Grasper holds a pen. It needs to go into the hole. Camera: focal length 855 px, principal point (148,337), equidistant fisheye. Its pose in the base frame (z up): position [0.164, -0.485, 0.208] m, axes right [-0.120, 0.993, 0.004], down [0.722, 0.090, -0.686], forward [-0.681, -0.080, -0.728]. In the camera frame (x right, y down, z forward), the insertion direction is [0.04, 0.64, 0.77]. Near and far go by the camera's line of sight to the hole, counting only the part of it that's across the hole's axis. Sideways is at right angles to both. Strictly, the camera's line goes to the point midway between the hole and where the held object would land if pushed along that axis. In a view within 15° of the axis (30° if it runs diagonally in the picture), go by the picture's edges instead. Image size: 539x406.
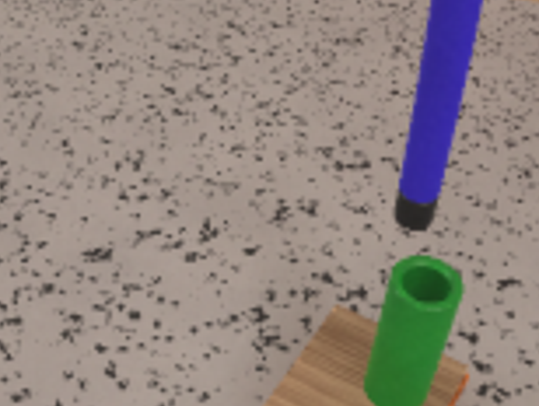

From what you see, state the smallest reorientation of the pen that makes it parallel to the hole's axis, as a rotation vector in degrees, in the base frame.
[-2, -7, 0]
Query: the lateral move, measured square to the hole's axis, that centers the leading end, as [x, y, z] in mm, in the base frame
[2.3, 7.6, 0.1]
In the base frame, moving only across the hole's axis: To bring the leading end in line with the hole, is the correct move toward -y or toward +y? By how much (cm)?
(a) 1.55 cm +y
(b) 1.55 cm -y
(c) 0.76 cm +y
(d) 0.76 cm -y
c
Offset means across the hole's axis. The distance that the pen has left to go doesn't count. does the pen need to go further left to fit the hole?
no
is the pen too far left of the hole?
yes
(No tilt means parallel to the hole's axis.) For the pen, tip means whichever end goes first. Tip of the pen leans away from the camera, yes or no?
Yes
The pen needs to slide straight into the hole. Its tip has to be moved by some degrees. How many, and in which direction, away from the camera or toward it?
7 degrees, toward the camera.
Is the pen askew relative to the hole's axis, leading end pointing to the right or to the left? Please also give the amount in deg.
0°
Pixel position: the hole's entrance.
(427,281)
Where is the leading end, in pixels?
(412,218)
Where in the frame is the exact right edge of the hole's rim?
(451,288)
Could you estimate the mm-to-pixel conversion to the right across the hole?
3.6
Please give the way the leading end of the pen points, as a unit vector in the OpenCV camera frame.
[0.09, 0.54, 0.84]
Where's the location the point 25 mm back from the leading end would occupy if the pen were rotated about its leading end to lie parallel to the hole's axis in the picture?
(430,140)
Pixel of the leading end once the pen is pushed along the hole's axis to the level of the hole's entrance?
(399,273)
